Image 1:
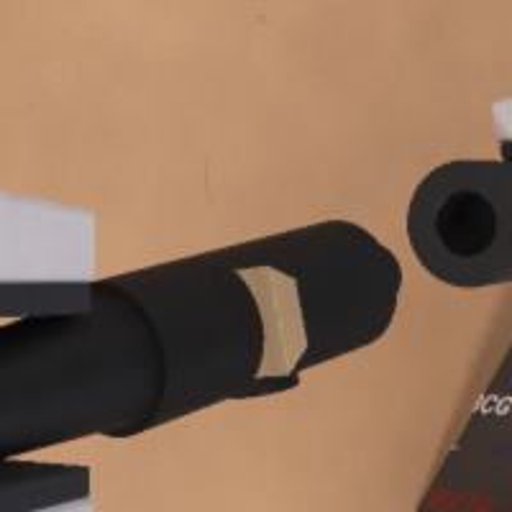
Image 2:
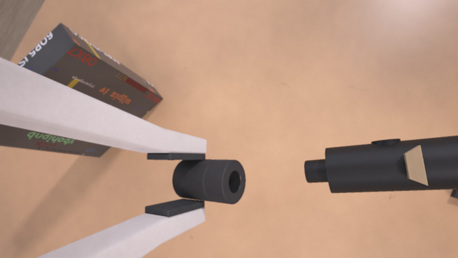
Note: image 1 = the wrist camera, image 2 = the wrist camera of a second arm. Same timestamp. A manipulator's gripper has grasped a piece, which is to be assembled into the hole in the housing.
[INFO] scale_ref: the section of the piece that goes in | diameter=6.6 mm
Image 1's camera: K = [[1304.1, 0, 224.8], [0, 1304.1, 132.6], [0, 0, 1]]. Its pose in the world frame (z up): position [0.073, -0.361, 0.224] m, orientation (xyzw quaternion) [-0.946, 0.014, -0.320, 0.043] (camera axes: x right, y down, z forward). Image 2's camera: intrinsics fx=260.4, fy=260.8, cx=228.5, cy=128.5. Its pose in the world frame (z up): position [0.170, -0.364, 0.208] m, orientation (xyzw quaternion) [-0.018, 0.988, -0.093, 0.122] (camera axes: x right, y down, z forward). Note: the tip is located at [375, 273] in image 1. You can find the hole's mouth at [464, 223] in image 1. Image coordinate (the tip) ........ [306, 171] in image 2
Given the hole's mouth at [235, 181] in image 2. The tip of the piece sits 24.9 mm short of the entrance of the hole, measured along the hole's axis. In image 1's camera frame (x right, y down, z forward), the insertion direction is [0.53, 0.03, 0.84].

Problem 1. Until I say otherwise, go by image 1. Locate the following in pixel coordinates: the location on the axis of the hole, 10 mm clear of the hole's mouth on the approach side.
[430, 226]
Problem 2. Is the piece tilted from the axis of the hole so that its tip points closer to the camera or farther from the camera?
closer
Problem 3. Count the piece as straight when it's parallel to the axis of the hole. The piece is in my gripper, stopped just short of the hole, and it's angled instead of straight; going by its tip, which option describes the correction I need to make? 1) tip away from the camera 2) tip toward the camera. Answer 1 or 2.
1
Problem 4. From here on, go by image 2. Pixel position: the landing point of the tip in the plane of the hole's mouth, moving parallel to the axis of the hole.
[235, 168]
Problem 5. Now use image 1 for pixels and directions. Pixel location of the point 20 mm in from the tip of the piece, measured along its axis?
[256, 311]
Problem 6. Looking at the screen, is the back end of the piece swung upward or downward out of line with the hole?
downward
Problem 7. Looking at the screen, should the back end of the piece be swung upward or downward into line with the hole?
upward
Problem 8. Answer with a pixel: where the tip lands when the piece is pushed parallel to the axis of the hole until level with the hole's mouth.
[467, 261]
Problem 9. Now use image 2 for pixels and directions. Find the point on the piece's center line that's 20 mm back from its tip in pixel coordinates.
[384, 166]
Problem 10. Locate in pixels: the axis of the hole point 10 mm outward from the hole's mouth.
[261, 183]
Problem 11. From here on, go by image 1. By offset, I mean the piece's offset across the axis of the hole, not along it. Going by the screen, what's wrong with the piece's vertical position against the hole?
It's low
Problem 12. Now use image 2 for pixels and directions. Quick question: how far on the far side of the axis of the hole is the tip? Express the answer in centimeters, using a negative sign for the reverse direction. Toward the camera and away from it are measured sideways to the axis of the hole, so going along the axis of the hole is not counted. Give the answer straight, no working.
0.00
